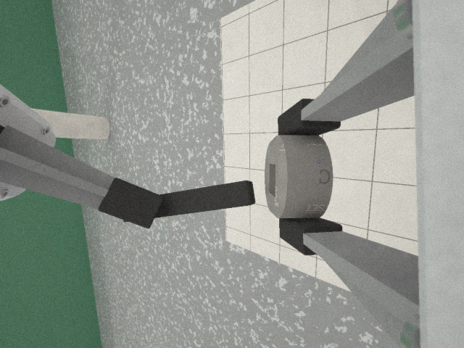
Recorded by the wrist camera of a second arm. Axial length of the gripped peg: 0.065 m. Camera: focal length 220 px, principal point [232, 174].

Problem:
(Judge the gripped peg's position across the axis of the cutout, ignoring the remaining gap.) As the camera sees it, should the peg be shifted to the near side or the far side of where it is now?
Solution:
the near side

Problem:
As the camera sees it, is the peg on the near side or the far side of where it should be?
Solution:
the far side

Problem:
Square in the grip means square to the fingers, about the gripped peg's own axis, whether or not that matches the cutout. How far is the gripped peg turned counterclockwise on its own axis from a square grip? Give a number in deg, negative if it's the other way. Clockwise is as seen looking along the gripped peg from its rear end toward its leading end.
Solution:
0

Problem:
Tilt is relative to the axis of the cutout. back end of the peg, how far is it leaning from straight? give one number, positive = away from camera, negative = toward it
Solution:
+17°

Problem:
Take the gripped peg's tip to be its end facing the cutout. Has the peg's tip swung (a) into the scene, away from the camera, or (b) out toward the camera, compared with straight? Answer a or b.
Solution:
b

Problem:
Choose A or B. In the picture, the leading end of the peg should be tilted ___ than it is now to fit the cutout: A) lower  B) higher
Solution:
A

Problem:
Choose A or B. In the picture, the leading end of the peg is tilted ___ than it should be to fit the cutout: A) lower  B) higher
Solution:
B

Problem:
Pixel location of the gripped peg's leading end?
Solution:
[252, 192]

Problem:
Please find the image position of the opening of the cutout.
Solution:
[272, 179]

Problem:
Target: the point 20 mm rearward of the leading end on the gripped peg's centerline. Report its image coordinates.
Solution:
[209, 198]

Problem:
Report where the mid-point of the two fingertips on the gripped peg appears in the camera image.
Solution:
[157, 212]

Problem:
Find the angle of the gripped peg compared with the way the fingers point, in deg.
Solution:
45°

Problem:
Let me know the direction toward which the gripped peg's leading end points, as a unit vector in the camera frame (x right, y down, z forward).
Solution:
[0.95, -0.17, -0.27]

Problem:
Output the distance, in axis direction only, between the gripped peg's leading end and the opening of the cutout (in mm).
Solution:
6.3 mm

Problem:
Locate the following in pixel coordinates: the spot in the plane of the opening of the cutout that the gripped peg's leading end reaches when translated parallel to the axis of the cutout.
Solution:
[266, 192]

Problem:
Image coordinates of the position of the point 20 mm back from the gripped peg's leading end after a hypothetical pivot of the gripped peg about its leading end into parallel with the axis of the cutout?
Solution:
[206, 192]
